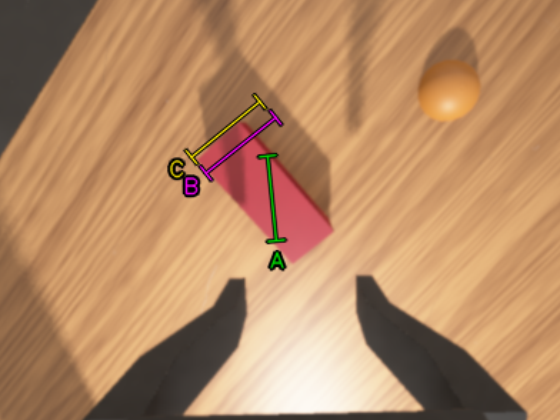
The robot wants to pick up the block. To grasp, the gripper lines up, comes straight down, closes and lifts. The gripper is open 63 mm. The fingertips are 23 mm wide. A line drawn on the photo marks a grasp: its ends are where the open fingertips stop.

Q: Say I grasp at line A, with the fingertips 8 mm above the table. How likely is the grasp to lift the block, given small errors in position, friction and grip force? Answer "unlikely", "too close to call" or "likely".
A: unlikely
